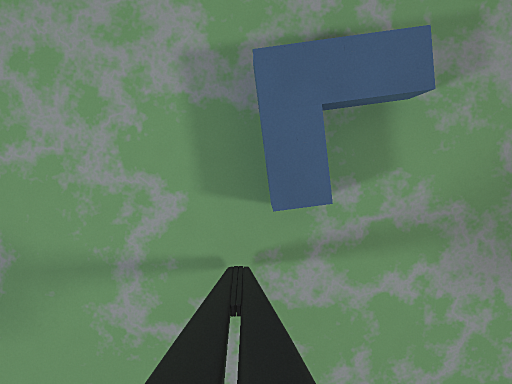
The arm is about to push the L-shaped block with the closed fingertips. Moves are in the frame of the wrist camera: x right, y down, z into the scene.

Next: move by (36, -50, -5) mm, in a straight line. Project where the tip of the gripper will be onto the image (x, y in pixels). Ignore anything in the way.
(314, 168)

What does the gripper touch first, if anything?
The L-shaped block

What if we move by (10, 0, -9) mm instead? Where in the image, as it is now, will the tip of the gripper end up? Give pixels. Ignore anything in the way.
(258, 275)
